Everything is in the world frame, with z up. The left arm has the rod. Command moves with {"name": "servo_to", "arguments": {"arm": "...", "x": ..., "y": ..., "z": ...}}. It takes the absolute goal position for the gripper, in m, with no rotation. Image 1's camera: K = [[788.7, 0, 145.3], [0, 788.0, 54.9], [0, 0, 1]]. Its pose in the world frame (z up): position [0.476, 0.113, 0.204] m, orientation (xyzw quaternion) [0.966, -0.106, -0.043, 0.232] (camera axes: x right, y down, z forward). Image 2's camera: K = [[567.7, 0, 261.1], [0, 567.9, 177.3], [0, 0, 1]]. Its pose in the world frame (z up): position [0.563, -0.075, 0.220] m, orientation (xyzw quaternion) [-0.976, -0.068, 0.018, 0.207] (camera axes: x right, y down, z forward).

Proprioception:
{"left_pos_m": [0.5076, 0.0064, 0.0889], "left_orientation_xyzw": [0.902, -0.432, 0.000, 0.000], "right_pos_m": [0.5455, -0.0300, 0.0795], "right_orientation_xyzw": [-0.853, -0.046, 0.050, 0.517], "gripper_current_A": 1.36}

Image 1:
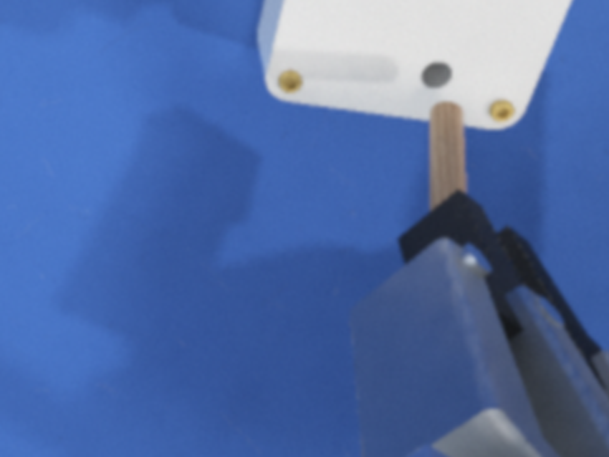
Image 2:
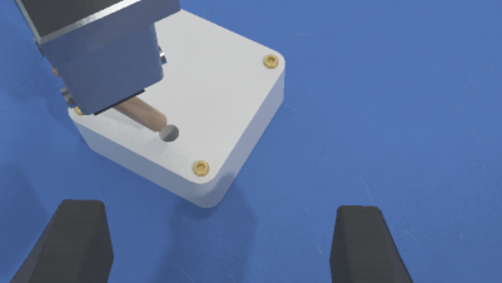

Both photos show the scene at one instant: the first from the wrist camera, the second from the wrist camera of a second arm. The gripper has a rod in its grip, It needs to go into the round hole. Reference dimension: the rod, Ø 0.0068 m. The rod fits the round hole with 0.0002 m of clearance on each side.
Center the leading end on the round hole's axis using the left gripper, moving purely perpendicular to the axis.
{"name": "servo_to", "arguments": {"arm": "left", "x": 0.5089, "y": 0.0088, "z": 0.0889}}
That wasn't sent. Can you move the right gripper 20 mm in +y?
{"name": "servo_to", "arguments": {"arm": "right", "x": 0.5455, "y": -0.0100, "z": 0.0795}}
